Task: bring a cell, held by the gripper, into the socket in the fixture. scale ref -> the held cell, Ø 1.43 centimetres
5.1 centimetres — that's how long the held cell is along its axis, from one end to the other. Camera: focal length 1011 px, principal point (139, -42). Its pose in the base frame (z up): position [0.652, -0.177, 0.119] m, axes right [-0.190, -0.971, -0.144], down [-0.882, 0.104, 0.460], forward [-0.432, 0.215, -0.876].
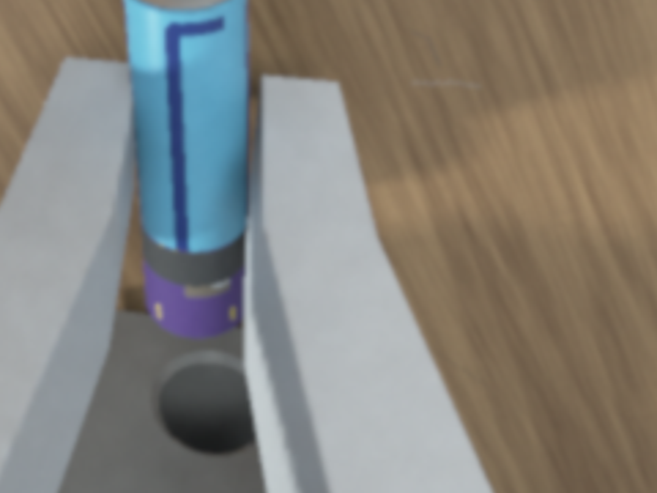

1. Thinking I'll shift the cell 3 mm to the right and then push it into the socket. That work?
No. Tilt the cell's rear end 6 deg to the right, pivoting on its tip. Then make that move, and slide it straight in.
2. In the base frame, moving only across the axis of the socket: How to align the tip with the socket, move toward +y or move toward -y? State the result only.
-y
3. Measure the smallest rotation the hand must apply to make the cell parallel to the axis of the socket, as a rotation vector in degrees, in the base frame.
[0, 0, -6]
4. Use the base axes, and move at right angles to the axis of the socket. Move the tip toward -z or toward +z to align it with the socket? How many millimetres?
0 mm
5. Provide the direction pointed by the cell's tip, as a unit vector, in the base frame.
[-0.99, 0.14, 0.00]
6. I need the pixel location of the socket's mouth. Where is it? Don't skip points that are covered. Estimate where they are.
(212, 400)
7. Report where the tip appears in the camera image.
(198, 299)
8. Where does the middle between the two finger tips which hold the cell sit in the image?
(194, 136)
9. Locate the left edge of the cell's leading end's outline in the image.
(147, 295)
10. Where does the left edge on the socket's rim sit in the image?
(159, 392)
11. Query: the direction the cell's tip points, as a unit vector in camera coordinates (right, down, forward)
[0.06, 0.89, 0.46]
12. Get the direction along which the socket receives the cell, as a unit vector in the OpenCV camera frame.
[-0.04, 0.88, 0.47]
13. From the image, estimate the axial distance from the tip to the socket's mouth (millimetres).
20 mm
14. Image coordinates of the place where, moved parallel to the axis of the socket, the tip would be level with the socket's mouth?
(188, 398)
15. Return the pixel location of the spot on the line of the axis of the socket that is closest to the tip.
(223, 301)
